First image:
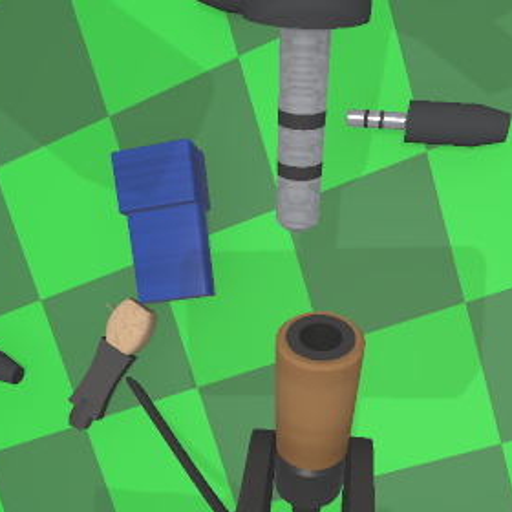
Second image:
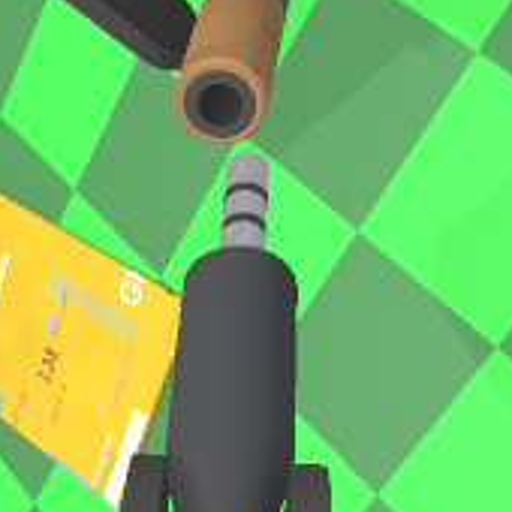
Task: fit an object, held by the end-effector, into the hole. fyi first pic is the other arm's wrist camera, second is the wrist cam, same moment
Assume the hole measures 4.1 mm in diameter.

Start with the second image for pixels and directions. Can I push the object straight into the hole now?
No. Tilt the object's tail end 5.7° left and 2.8° closer to the camera, pivoting on its tip. Shift the object 4 mm left and 1 mm farther from the camera. Then push it straight in.
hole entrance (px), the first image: (320, 337)
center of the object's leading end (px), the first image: (296, 225)
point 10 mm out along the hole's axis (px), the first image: (329, 238)
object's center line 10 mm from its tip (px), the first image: (303, 86)
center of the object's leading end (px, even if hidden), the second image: (247, 164)
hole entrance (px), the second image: (219, 104)
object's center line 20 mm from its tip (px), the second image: (236, 350)
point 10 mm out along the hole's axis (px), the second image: (202, 172)
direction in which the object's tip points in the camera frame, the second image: [0.09, -0.84, 0.54]
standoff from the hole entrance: 9 mm
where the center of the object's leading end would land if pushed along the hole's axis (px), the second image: (261, 100)
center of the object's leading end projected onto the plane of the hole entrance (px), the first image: (293, 317)
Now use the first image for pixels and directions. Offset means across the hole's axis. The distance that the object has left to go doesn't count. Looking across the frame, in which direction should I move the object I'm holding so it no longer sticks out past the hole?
To the right.
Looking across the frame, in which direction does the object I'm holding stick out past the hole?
To the left.
